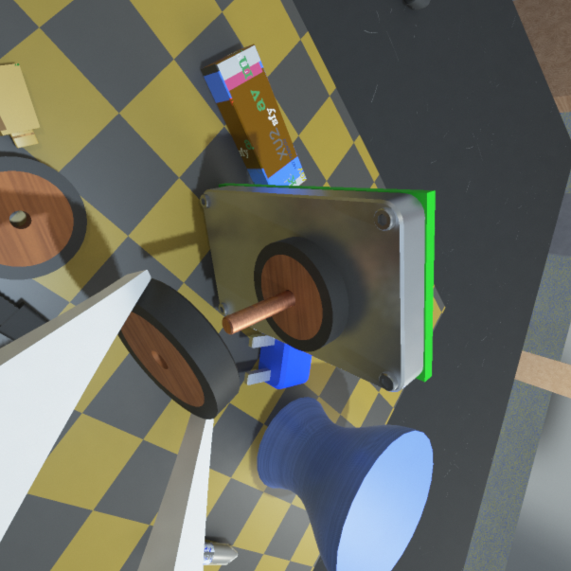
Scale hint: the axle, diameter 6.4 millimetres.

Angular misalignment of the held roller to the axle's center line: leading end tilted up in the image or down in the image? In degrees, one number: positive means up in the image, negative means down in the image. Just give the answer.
16
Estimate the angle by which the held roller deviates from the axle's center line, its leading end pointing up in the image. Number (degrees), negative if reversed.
16
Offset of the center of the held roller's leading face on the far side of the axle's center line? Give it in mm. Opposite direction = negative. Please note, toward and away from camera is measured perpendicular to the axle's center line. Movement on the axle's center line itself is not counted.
-8.2
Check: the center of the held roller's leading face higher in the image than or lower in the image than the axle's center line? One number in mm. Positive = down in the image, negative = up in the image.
-1.7
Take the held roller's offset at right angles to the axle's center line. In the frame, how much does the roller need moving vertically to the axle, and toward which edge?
1.7 mm, toward the bottom edge
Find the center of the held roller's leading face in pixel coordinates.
[185, 338]
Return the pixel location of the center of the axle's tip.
[226, 326]
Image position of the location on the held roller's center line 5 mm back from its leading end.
[171, 350]
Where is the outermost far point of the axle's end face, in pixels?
[223, 327]
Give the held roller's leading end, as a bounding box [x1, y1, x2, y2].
[134, 275, 241, 395]
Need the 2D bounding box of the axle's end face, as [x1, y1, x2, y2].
[221, 319, 231, 333]
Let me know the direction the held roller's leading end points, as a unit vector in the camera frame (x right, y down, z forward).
[0.59, -0.53, 0.61]
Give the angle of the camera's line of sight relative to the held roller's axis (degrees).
71
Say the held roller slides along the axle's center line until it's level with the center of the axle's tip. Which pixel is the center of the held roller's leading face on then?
[235, 317]
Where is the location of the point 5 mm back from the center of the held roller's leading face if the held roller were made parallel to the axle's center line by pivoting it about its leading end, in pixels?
[169, 345]
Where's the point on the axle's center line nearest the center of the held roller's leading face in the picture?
[178, 348]
